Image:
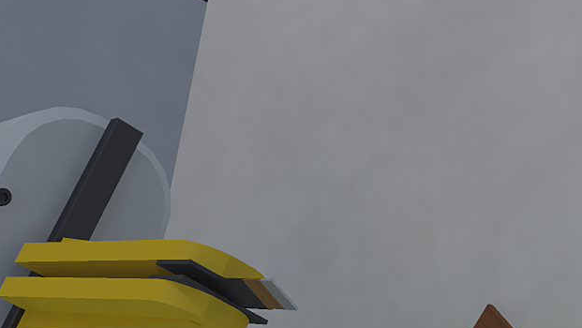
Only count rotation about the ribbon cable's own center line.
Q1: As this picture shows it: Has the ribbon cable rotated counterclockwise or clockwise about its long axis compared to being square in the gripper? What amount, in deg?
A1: Clockwise, 17°
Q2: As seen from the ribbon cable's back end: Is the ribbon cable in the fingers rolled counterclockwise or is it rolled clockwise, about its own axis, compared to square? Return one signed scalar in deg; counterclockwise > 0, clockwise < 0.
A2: +17
